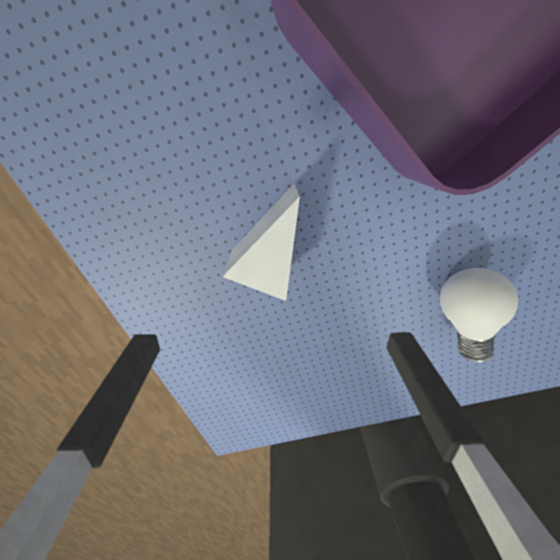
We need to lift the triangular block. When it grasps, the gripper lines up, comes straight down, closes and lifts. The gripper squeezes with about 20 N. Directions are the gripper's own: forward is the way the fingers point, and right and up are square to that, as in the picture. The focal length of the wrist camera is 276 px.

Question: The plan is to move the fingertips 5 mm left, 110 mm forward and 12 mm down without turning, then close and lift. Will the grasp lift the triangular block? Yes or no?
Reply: Yes
